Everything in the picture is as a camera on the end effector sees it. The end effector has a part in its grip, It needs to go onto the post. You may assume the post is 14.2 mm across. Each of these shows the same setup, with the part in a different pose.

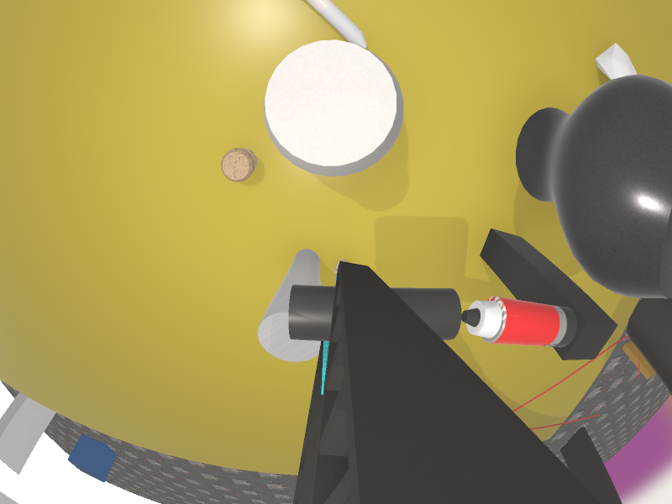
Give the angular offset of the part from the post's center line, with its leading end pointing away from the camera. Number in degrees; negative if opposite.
-5

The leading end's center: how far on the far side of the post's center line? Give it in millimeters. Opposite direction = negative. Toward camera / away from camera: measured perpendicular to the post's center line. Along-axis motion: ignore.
-0.1

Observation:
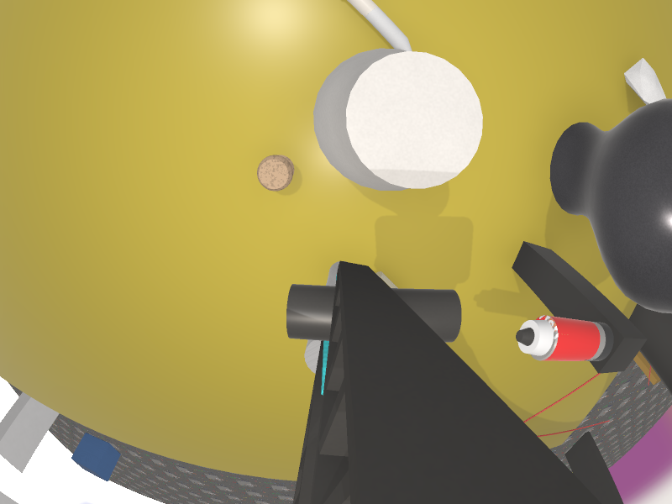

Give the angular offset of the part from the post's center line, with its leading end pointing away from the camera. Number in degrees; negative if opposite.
-7

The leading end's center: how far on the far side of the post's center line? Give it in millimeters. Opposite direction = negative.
5.4

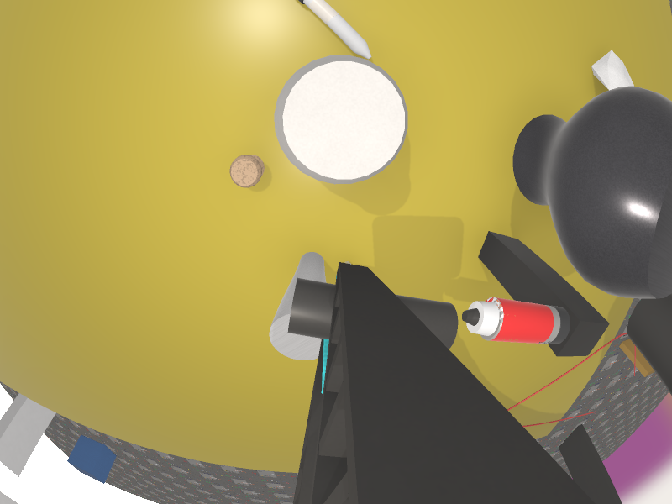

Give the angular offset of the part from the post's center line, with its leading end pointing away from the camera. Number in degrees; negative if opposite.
0

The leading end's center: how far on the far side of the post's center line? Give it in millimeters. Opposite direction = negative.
-3.9

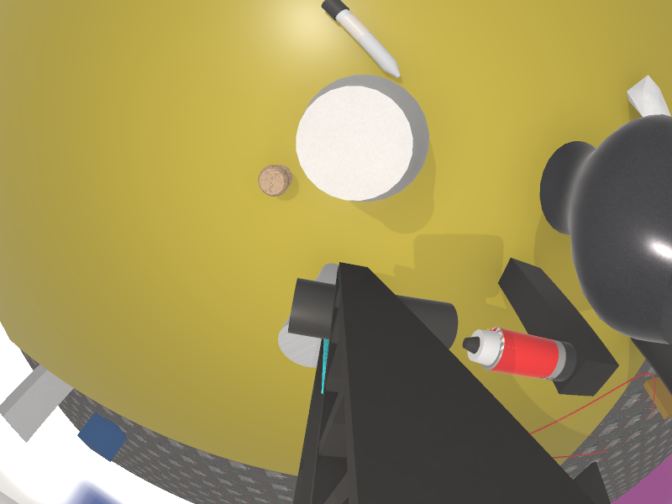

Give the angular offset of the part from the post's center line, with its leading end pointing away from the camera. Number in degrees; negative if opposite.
6

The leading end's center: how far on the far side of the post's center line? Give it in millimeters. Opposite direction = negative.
-4.2

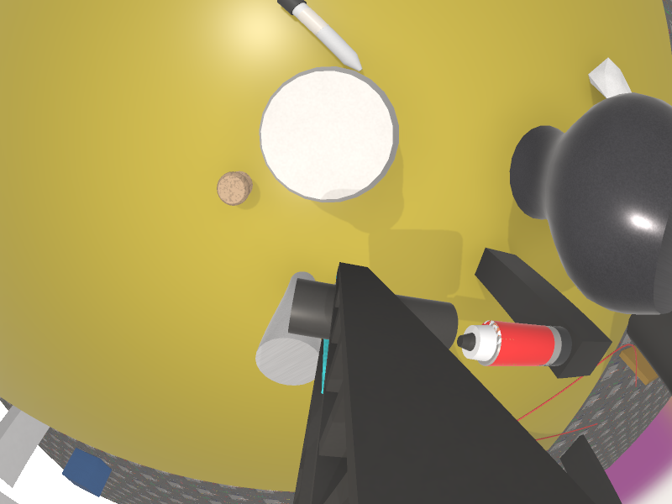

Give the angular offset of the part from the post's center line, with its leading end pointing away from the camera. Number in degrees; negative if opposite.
0

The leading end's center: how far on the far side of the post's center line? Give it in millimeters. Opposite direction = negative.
1.4

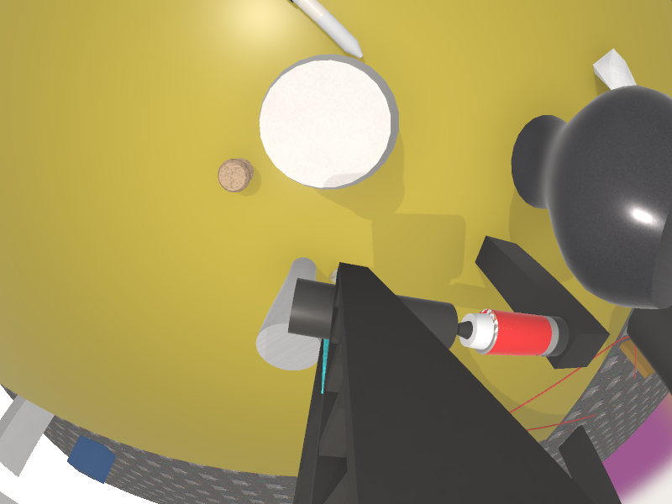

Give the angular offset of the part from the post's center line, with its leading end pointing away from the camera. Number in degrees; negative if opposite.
0

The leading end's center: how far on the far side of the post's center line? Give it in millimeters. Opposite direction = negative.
0.0

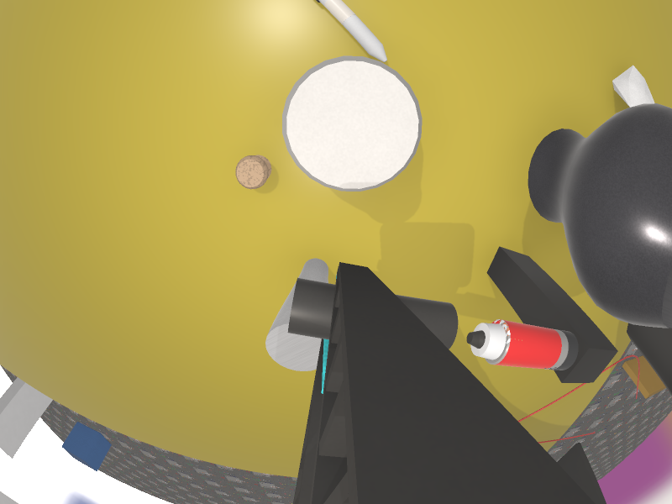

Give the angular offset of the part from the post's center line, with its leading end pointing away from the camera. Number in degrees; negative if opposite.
1

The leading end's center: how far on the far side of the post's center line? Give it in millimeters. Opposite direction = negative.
2.1

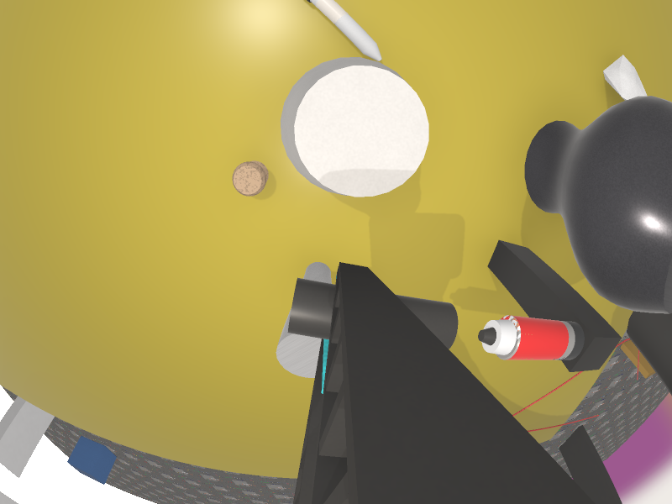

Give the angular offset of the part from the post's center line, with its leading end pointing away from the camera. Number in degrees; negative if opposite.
0

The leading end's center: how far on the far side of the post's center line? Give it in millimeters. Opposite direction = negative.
2.4
